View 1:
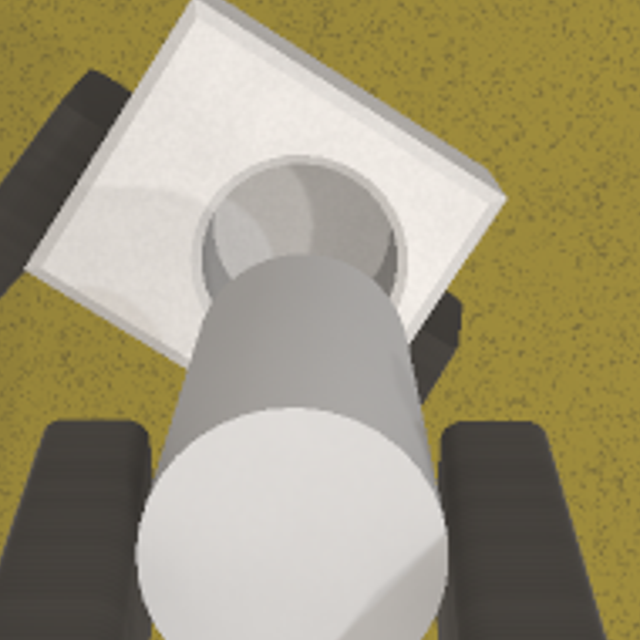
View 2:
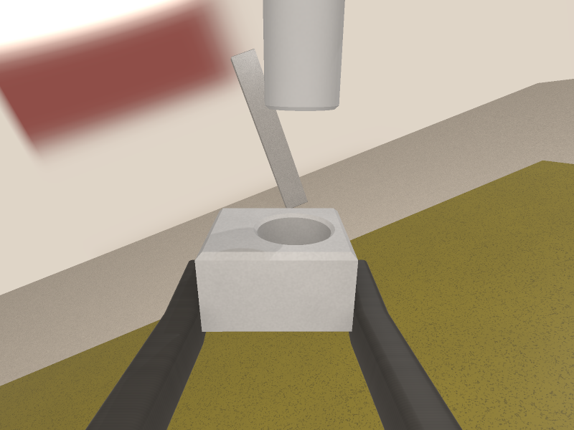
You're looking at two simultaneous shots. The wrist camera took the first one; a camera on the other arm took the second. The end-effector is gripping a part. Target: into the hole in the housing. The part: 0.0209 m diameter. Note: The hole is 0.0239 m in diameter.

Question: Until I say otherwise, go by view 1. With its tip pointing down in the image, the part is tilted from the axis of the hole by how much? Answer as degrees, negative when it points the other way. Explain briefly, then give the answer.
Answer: Tip at x=302, y=355
50 mm back along its center line: x=293, y=542
If it were straight, that would be at x=293, y=542
The difference has a component of 0.0 px down in the image
At about 13.84 px/mm, that's 0.0 / 13.84 = 0.0 mm
Its back end leans asin(0.0 / 50) = 0° that way
Answer: 0
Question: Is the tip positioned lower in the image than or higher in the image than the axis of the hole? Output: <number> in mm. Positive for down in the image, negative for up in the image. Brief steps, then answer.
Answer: Tip at x=302, y=355, hole at x=299, y=262
Gap along the axis ≈ 37.0 mm
Pushed straight in, it lands at x=306, y=277
Its miss has a component of 14.4 px down in the image
Scale that way ≈ 8.09 px/mm
Offset = 14.4 / 8.09 = 1.8 mm
Answer: 1.8
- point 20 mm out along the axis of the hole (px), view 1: x=297, y=299
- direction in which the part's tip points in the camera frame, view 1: [-0.01, -0.18, 0.98]
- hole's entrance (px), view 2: x=294, y=227
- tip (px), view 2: x=301, y=108
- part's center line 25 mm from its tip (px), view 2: x=303, y=7
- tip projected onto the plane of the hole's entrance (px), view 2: x=299, y=228
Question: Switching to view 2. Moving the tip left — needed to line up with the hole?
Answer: yes
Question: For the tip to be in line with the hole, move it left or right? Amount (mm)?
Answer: left, 1.7 mm
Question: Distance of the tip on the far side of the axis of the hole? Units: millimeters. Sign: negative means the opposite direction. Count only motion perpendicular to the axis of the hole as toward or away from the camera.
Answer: -1.0
